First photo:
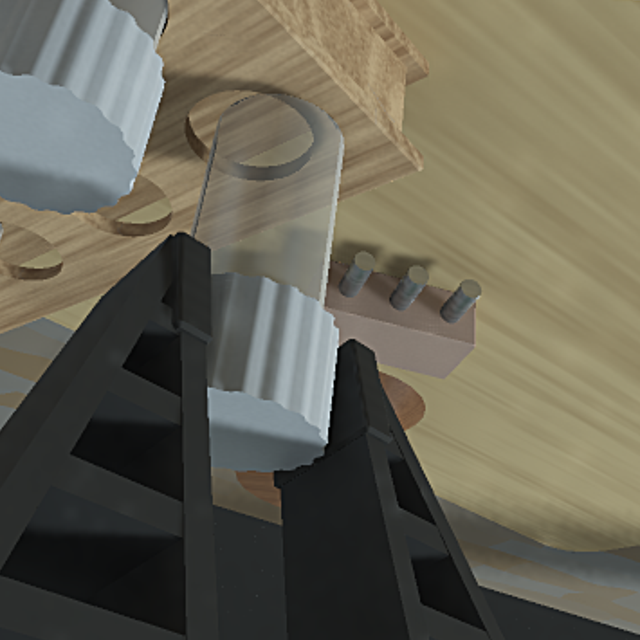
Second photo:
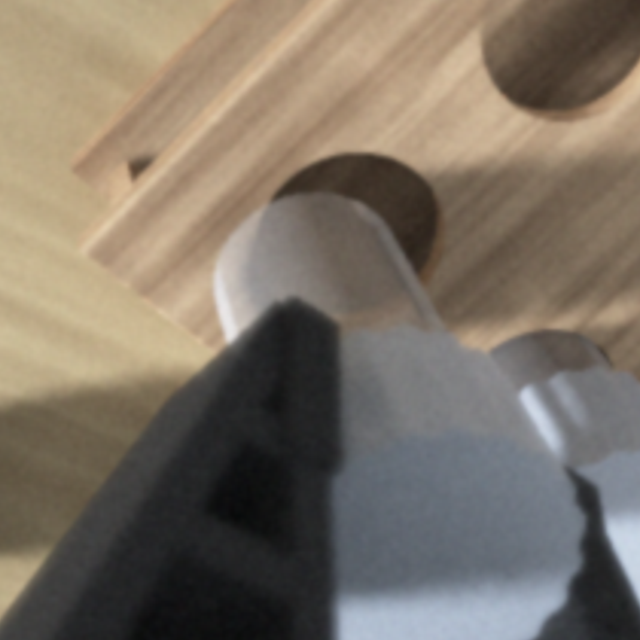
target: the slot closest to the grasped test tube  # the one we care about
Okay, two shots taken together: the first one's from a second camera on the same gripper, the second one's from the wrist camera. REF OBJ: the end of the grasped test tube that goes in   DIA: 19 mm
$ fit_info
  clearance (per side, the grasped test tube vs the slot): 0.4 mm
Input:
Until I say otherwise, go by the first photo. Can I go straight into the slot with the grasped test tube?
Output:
Not yet. Shift the grasped test tube 0.005 m left and 0.003 m away from the camera. Then guide it straight in.
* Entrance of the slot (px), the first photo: (249, 138)
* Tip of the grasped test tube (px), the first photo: (280, 136)
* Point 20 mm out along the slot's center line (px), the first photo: (226, 245)
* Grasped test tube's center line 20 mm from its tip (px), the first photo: (260, 245)
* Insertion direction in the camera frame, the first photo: [0.15, -0.81, 0.56]
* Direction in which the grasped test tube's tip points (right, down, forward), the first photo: [0.15, -0.81, 0.56]
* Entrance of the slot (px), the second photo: (351, 243)
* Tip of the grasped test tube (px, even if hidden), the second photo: (307, 275)
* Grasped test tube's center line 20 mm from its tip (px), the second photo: (349, 376)
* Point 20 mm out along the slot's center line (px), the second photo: (399, 338)
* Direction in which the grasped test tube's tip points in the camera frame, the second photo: [-0.26, -0.48, 0.84]
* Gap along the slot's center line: 0.001 m
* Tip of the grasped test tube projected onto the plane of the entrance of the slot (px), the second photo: (305, 271)
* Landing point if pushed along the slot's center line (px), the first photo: (281, 131)

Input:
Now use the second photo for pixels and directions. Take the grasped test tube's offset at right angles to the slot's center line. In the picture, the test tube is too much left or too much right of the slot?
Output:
Too much left

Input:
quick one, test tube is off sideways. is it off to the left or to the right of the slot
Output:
to the left
